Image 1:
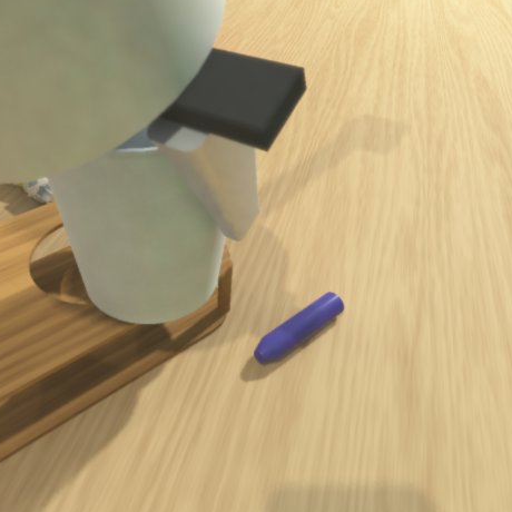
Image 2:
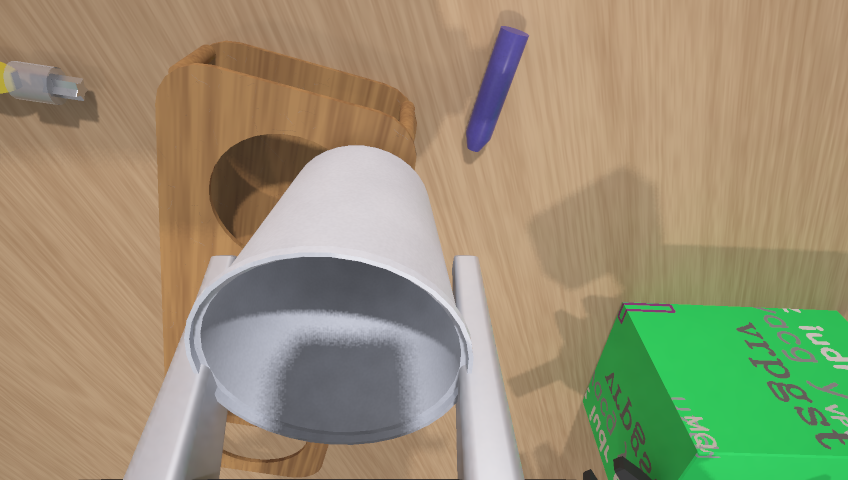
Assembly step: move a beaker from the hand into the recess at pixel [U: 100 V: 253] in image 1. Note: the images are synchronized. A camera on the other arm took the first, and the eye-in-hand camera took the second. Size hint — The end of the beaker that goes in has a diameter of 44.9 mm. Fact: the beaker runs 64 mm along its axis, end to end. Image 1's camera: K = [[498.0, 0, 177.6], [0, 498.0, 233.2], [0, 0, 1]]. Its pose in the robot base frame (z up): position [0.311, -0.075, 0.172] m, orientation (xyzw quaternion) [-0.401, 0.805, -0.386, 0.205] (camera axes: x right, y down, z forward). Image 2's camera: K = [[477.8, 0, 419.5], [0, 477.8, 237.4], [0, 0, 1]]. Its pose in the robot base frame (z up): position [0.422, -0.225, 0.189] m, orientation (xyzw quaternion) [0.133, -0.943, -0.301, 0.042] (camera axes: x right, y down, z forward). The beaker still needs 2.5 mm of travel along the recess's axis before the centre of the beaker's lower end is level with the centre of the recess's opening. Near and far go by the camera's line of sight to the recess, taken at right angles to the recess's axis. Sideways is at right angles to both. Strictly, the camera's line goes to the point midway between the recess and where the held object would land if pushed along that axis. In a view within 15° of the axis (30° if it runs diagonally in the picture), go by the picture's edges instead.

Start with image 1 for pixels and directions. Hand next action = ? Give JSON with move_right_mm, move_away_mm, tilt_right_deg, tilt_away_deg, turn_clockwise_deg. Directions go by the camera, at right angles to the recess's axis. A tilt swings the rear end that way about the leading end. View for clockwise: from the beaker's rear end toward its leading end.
{"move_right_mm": -17.1, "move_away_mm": 17.1, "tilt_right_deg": 0, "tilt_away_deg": 0, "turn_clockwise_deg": 0}
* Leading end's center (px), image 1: (151, 273)
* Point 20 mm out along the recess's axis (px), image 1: (93, 208)
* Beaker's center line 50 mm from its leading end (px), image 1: (142, 141)
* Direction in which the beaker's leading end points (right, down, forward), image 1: [0.02, 0.79, 0.62]
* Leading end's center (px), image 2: (361, 209)
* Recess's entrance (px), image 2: (288, 206)
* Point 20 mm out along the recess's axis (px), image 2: (273, 242)
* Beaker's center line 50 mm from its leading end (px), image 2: (340, 319)
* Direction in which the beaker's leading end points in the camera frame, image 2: [0.00, -0.58, 0.81]
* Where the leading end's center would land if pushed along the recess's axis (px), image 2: (361, 205)
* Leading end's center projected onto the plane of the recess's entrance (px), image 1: (152, 279)

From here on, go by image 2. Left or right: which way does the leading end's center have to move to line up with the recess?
Left
